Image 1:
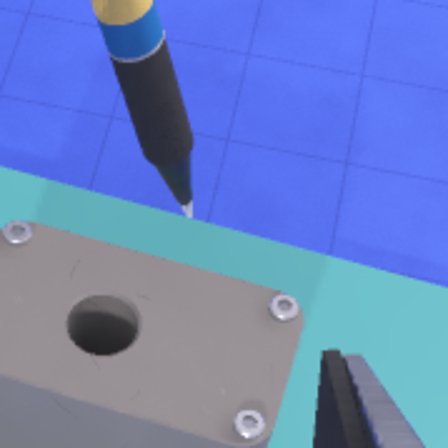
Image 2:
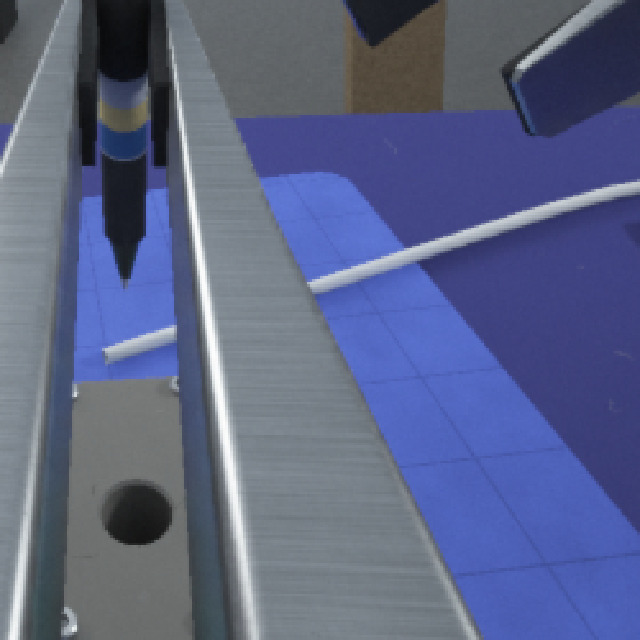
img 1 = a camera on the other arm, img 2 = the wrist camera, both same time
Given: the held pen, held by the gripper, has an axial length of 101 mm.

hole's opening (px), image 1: [102, 322]
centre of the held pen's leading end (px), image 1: [190, 216]
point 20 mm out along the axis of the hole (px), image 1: [106, 273]
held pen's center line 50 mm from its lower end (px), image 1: [128, 18]
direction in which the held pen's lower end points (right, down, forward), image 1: [0.30, 0.49, 0.82]
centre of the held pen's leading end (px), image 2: [125, 288]
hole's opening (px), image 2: [136, 511]
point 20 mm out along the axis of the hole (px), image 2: [130, 442]
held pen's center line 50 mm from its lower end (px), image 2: [123, 127]
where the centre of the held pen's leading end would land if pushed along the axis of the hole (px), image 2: [139, 456]
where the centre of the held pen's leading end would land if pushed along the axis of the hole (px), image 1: [167, 348]

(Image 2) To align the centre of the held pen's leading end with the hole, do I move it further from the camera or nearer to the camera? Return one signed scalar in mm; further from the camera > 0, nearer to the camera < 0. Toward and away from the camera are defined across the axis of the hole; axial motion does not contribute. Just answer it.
-16.0

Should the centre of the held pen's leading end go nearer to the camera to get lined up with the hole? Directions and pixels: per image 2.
yes

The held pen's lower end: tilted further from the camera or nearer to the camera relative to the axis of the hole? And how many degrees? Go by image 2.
further, 17 deg

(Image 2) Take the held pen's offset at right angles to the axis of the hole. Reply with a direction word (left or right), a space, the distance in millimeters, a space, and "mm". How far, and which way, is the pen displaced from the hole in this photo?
right 1.9 mm

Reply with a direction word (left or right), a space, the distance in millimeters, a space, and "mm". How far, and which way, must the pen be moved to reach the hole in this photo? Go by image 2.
left 1.9 mm

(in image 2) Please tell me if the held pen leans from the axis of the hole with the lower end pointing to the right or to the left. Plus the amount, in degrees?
left, 3 deg

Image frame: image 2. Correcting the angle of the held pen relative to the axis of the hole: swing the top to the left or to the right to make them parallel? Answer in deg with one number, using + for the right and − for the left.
-3

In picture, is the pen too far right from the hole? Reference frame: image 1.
Yes

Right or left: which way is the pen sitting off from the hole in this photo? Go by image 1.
right

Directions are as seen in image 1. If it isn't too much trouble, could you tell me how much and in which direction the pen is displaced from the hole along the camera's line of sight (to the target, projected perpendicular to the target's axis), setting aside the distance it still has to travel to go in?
4.8 mm toward the camera
